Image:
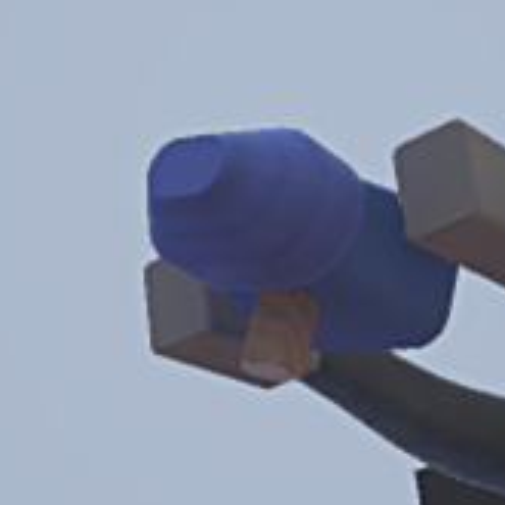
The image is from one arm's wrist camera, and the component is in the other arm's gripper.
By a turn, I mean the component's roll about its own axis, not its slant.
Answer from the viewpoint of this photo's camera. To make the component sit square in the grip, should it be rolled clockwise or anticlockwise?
Anticlockwise

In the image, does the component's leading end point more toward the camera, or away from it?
Toward
